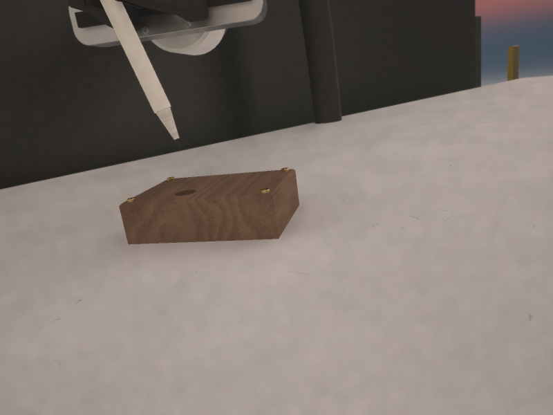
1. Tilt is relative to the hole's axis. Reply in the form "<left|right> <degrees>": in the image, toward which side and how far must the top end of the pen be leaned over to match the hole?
right 15

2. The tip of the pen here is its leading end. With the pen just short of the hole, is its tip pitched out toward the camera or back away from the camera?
Out toward the camera

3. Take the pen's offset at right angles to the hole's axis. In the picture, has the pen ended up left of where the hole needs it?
No

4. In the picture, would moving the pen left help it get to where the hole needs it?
Yes

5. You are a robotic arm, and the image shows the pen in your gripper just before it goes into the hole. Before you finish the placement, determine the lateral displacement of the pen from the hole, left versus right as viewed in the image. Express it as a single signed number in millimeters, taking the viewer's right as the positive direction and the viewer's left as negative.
+2 mm
